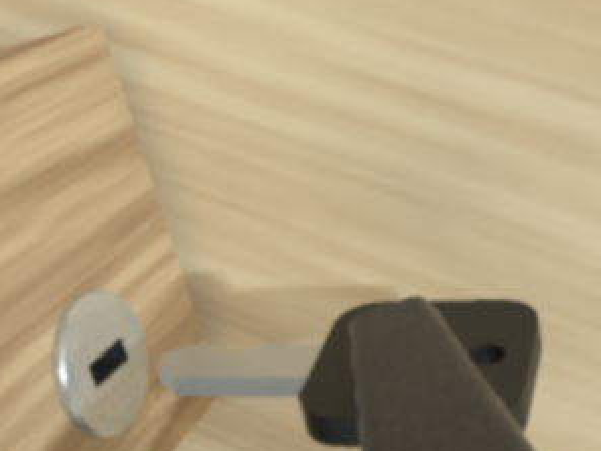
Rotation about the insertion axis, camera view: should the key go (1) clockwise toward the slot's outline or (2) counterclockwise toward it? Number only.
1
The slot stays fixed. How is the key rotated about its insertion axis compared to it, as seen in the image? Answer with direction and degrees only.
counterclockwise 6 degrees
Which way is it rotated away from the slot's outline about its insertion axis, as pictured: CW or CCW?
CCW
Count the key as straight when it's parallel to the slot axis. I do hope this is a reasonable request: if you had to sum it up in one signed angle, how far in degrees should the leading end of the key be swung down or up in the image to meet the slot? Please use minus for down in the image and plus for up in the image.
-4°
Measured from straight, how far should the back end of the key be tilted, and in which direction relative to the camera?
7°, toward the camera
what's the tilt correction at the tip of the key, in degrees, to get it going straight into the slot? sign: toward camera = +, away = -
-7°
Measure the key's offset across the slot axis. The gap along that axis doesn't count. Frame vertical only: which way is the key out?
Toward the bottom
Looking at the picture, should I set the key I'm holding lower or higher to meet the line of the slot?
higher
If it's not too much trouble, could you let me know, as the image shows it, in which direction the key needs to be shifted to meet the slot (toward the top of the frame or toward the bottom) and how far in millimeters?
Toward the top of the frame, 1.2 mm
